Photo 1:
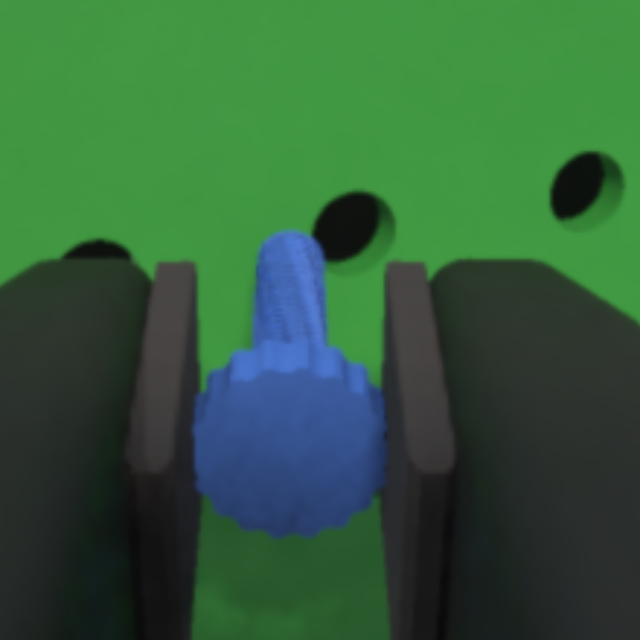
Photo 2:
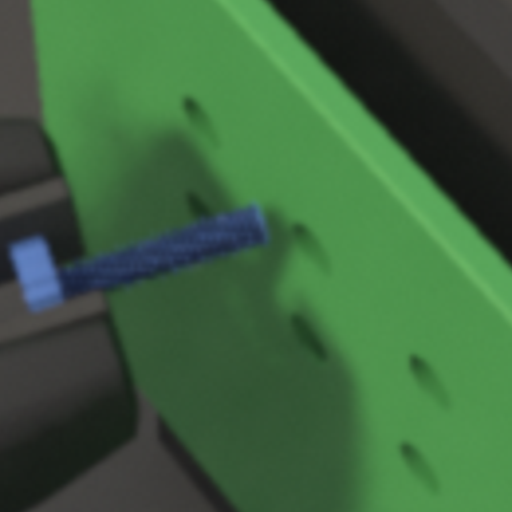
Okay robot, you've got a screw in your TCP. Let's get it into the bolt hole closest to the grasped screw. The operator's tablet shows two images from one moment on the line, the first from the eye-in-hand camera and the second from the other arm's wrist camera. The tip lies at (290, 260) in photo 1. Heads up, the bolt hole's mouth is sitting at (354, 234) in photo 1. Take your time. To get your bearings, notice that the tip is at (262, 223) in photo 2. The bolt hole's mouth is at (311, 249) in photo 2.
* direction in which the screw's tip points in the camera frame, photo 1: [0.00, -0.53, 0.85]
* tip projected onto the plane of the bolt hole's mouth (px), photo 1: (280, 250)
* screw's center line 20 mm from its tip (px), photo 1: (290, 443)
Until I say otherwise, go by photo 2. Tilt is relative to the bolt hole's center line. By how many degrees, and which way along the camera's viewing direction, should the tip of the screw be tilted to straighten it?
12.6° away from the camera
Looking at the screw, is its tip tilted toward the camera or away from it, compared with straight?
toward
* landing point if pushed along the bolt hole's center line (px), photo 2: (278, 212)
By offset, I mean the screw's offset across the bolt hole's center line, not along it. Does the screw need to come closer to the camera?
Yes.
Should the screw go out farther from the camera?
No
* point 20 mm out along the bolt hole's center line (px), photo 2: (119, 372)
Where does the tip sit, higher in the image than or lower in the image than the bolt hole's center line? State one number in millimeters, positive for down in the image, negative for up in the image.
-4.2
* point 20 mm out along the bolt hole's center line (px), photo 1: (494, 357)
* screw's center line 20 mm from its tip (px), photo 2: (39, 294)
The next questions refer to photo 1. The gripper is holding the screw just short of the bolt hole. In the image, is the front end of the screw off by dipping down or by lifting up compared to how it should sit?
up
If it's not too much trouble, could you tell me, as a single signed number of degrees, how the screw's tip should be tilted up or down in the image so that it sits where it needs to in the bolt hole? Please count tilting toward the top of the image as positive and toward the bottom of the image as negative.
-6.3°
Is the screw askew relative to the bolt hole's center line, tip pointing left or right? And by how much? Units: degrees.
right, 18.1 degrees
